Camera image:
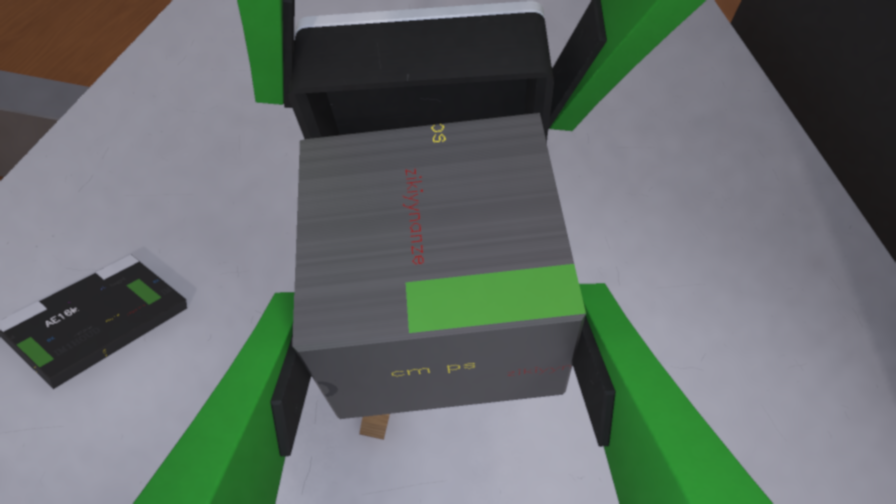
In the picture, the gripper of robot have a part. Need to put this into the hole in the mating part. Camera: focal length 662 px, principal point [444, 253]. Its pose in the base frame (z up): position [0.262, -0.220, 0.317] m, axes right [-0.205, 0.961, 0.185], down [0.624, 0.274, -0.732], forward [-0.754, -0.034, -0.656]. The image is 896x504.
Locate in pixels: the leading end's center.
[427, 180]
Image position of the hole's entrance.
[427, 146]
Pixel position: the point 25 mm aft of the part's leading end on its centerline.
[435, 266]
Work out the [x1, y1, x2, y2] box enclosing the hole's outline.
[305, 84, 537, 196]
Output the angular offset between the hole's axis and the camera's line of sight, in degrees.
52°
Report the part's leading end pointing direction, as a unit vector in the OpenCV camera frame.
[-0.09, -0.84, 0.54]
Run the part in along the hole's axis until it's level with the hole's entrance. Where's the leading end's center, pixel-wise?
[426, 139]
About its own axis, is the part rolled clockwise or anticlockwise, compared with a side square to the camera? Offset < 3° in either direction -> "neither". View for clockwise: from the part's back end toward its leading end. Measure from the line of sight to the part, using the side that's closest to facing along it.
neither
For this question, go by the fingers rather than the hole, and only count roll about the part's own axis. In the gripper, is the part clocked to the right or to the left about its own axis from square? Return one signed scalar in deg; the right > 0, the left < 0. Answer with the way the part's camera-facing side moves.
-3
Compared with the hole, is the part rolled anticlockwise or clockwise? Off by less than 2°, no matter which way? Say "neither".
neither
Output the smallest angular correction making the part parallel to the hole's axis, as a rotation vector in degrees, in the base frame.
[-2, 4, -3]
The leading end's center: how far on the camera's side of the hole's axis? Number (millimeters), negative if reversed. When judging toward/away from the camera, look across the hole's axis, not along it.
3
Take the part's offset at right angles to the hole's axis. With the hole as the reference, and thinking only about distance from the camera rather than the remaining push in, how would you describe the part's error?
Closer to the camera than the target
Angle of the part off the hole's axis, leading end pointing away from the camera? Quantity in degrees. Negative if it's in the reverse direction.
4
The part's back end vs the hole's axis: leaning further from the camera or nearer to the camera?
nearer
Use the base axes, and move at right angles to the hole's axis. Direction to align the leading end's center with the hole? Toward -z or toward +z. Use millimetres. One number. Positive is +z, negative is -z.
-3
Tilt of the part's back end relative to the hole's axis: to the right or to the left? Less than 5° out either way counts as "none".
none
